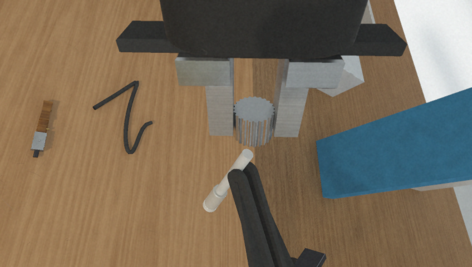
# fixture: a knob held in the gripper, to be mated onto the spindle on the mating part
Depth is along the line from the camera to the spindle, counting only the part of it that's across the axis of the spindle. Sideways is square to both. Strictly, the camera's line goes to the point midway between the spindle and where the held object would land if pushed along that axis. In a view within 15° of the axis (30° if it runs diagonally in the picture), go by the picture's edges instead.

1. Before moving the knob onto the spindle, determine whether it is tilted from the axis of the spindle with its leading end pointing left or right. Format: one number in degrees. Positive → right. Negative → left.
22.1
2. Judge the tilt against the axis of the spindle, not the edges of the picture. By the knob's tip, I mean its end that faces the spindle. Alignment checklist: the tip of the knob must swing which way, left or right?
left
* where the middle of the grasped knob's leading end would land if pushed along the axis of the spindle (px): [241, 149]
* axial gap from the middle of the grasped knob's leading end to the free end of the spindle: 17 mm
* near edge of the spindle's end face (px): [245, 157]
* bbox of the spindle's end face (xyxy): [242, 148, 253, 158]
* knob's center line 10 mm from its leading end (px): [253, 120]
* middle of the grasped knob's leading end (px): [252, 133]
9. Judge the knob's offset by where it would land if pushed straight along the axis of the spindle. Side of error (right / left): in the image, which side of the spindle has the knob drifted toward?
Left
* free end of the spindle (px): [247, 153]
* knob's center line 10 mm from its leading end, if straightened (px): [259, 122]
